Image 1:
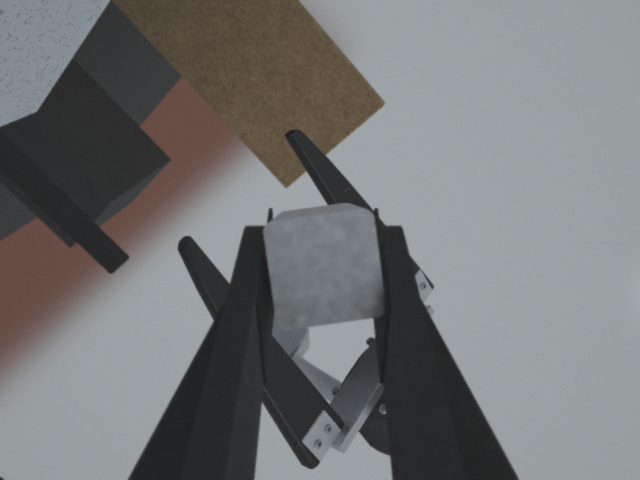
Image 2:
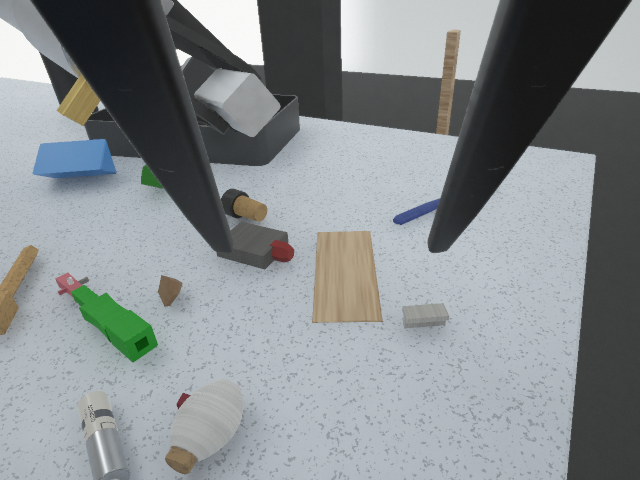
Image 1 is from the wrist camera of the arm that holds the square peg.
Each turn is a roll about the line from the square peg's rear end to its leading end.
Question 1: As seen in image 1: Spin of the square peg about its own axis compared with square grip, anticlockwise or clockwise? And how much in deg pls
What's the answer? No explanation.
anticlockwise, 8°
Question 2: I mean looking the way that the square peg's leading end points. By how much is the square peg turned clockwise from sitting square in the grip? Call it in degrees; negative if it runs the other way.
-8
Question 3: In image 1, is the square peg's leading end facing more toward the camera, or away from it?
away
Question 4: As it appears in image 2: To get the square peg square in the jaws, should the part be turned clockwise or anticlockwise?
anticlockwise
